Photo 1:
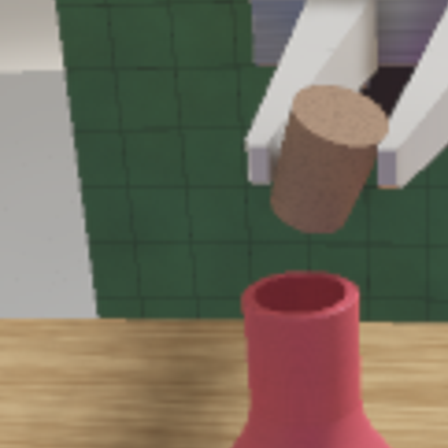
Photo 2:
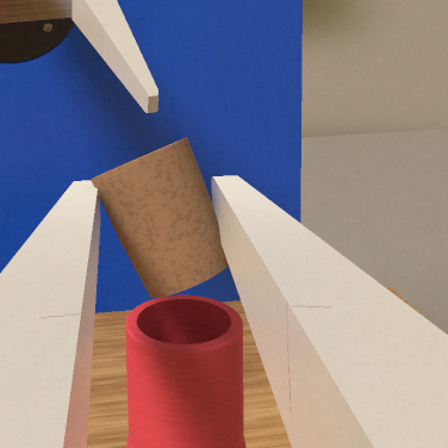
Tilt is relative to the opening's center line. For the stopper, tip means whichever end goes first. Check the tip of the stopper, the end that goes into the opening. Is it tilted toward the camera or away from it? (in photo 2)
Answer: Toward the camera
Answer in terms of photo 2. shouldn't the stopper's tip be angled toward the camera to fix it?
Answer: no
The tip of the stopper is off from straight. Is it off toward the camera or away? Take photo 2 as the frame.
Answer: toward
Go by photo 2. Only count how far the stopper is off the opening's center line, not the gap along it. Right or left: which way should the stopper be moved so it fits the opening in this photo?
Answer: left
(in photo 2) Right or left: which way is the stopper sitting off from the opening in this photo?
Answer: right
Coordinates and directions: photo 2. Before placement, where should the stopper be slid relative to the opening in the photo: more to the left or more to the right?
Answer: It should be slid more to the left.
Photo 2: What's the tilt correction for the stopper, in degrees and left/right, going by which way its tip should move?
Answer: 23° left
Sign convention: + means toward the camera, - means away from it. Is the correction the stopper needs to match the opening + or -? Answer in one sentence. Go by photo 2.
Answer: The correction is -.
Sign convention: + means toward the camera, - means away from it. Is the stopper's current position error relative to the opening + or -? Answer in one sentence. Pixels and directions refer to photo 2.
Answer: The error is +.
